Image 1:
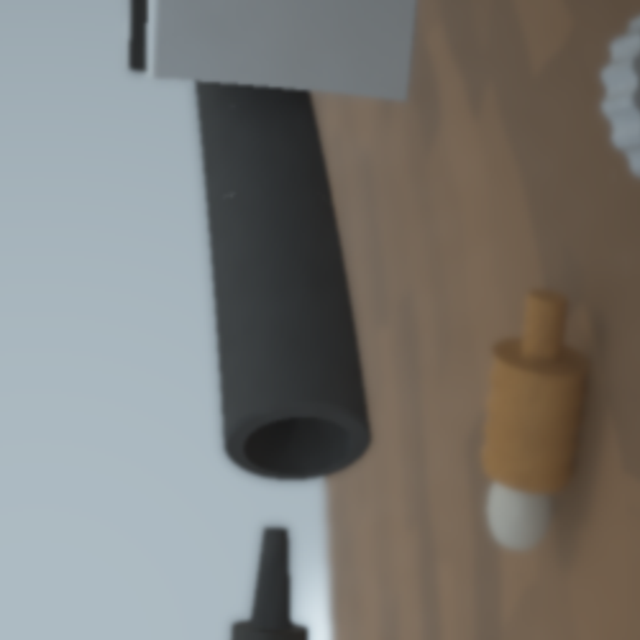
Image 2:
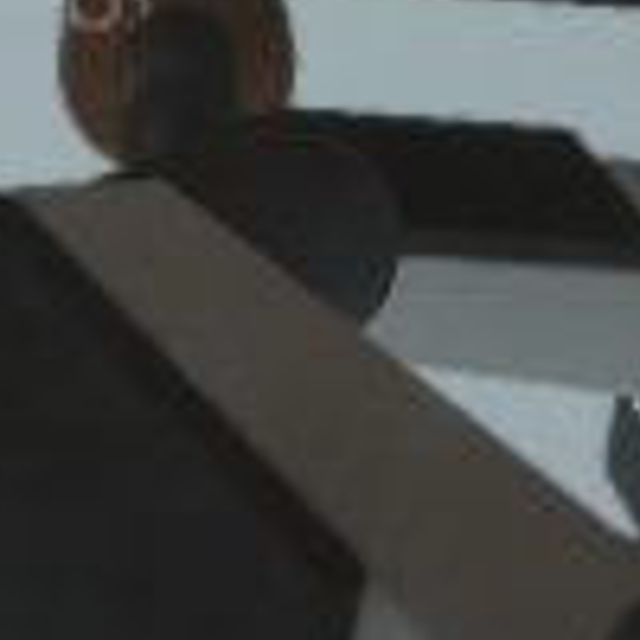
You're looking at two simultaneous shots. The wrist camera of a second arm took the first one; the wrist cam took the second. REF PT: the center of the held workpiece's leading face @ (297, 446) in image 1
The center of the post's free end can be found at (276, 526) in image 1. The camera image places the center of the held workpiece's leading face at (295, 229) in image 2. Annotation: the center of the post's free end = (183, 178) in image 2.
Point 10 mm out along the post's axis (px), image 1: (280, 408)
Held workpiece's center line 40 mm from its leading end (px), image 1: (256, 114)
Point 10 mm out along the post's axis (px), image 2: (186, 243)
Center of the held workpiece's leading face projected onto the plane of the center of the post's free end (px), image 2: (287, 186)
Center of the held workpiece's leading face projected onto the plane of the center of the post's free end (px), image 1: (294, 532)

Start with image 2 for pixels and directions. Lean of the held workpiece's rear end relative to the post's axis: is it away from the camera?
No
